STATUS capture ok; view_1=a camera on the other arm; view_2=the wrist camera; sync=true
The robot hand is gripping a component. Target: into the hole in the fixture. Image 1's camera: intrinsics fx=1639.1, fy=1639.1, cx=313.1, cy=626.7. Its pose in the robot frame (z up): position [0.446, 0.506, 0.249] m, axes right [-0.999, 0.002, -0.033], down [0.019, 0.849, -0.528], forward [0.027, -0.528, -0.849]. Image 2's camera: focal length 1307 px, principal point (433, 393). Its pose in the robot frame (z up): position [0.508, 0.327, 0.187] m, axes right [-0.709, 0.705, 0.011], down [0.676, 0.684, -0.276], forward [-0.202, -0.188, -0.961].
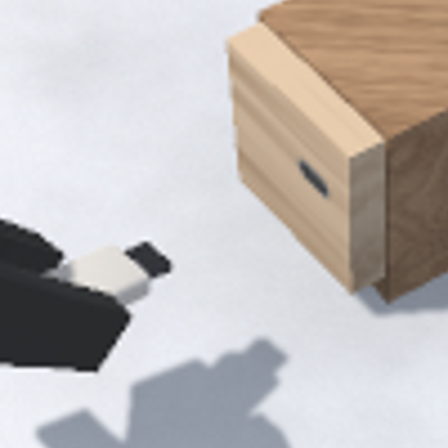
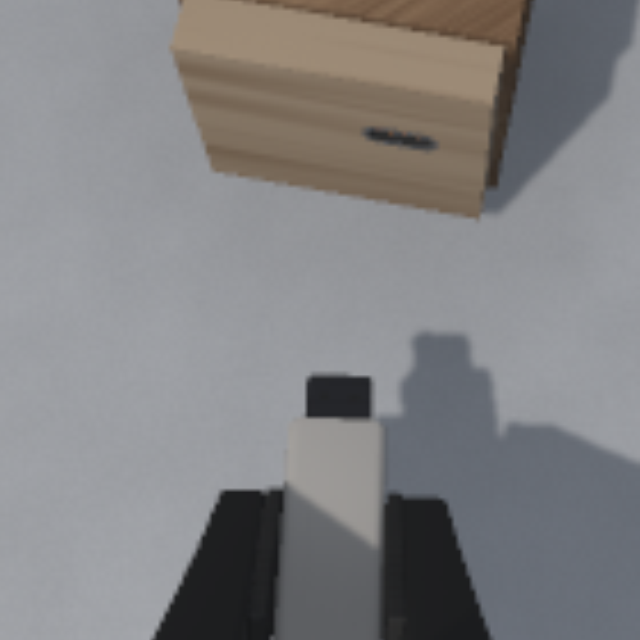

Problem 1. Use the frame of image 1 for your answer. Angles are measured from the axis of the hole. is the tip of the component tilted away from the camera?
yes
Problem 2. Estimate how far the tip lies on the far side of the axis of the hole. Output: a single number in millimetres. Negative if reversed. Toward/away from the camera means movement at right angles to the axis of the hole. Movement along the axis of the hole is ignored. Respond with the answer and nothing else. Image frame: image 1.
1.1
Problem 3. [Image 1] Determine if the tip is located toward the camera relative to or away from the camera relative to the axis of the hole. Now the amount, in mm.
1.1 mm away
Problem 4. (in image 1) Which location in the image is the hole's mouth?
(313, 178)
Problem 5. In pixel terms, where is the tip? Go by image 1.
(158, 255)
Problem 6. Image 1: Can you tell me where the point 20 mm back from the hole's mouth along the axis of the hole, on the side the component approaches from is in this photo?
(226, 223)
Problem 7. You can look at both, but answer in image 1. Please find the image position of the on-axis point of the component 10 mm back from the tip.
(117, 275)
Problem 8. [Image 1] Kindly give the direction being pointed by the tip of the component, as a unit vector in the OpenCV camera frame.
[0.70, -0.47, 0.53]
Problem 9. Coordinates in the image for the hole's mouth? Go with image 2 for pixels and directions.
(400, 138)
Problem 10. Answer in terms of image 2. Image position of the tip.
(340, 379)
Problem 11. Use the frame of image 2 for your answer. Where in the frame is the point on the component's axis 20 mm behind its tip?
(333, 523)
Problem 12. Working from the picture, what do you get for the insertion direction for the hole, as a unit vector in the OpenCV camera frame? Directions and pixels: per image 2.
[0.19, -0.94, 0.27]
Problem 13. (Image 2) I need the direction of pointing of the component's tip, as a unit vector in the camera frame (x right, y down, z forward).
[0.01, -0.87, 0.49]
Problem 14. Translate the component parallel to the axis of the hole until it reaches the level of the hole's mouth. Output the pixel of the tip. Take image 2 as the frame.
(393, 139)
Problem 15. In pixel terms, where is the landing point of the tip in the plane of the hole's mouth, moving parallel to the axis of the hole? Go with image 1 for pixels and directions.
(311, 178)
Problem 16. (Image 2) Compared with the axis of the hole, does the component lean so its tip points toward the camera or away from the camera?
Away
